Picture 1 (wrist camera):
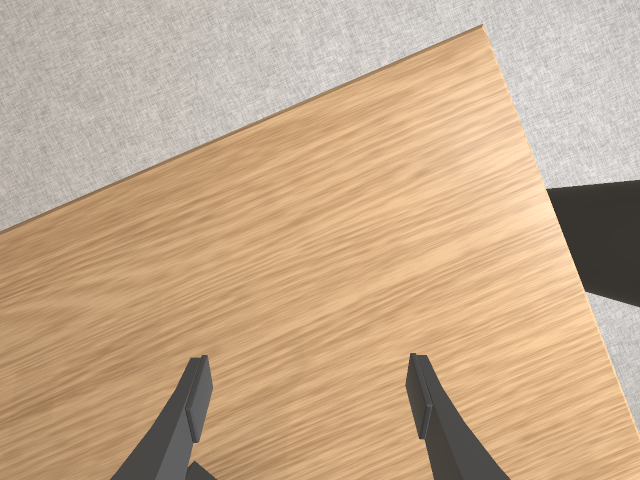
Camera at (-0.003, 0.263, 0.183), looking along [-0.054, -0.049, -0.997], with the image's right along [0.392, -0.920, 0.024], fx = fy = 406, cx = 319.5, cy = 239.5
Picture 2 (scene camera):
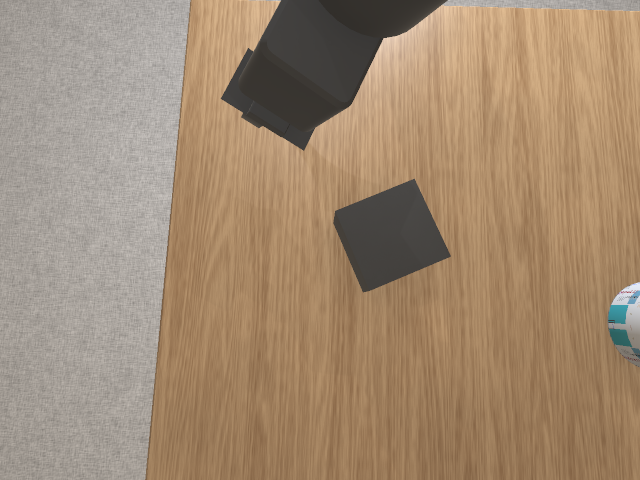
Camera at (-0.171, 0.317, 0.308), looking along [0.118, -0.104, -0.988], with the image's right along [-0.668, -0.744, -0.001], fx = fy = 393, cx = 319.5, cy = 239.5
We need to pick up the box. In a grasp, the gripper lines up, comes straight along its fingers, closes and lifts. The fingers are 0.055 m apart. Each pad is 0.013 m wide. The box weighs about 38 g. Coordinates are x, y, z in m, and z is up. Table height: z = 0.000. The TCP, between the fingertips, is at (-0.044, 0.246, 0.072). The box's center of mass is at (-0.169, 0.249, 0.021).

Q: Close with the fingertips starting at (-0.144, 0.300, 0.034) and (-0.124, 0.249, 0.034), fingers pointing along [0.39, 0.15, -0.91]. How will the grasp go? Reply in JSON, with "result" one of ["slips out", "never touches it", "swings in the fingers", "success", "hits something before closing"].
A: {"result": "slips out"}
